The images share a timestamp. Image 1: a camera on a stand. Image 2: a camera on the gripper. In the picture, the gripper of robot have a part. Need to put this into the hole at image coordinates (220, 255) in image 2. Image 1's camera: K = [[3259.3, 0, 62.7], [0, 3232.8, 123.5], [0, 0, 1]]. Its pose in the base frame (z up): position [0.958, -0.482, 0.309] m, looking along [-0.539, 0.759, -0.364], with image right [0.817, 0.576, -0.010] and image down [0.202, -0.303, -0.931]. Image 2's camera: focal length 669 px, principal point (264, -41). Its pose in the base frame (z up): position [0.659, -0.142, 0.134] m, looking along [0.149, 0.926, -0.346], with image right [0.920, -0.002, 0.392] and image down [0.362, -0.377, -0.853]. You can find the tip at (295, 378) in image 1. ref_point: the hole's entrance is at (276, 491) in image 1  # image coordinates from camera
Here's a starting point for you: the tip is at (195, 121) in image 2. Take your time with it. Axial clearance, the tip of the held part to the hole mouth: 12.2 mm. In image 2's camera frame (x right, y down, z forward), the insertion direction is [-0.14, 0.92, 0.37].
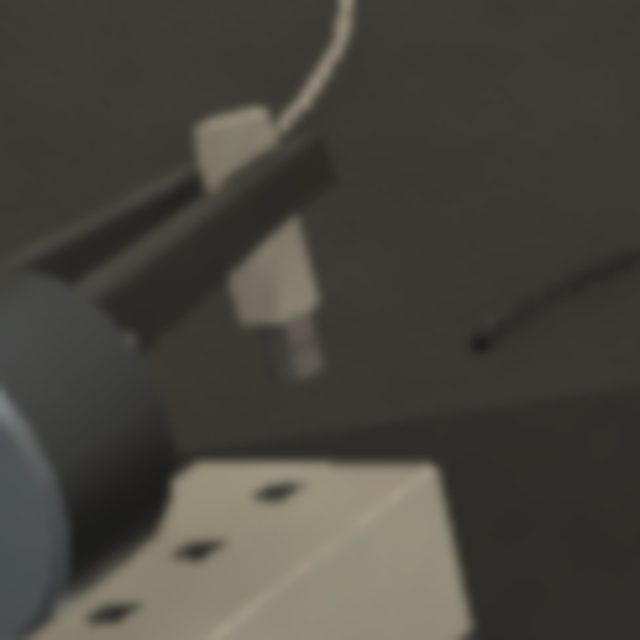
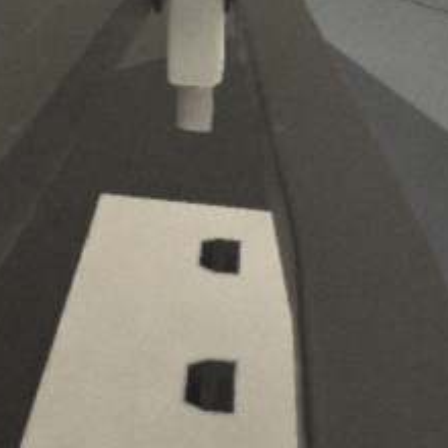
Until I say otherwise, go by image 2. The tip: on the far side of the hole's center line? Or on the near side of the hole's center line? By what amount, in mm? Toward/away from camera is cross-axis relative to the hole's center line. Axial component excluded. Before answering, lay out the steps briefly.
Image 2: tip at (195, 121), hole at (220, 255)
Image 1: tip at (295, 378), hole at (276, 491)
Let g be the gap along the axis, d the offset away from image 2's camera, and s the offset to the right in image 2
s ≈ -8.6 mm
In image 2 it looks 25.8 mm out along the axis: 0.69 g + 0.72 d + 0.03 s = 25.8
In image 1 it looks 19.7 mm out along the axis: 0.94 g + 0.26 d - 0.2 s = 19.7
Solving: g = 12.4 mm, d = 24.3 mm
Final answer: Far side, 24.3 mm

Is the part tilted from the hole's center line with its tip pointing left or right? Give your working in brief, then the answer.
Tip at (195, 121)
20 mm back along its center line: (196, 38)
If it were straight, that would be at (205, 42)
The difference has a component of 9.0 px left
At about 4.77 px/mm, that's 9.0 / 4.77 = 1.9 mm
Its back end leans asin(1.9 / 20) = 5° that way, so its tip points right
Final answer: Right

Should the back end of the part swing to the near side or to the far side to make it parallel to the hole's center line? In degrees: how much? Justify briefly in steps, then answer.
Tip at (195, 121)
20 mm back along its center line: (196, 38)
If it were straight, that would be at (205, 42)
The difference has a component of 4.1 px to the far side
At about 2.37 px/mm, that's 4.1 / 2.37 = 1.7 mm
Its back end leans asin(1.7 / 20) = 5° that way, so its tip points to the near side
Final answer: Near side, 5°

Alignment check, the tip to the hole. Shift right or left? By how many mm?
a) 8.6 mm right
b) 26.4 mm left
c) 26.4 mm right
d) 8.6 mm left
a
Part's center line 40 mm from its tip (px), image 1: (243, 169)
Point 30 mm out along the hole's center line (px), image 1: (240, 334)
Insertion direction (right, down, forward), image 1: [0.22, 0.95, 0.21]
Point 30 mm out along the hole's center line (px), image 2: (239, 127)
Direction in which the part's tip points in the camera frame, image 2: [-0.04, 0.95, 0.29]
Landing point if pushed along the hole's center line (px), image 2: (190, 166)
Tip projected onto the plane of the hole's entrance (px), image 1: (309, 439)
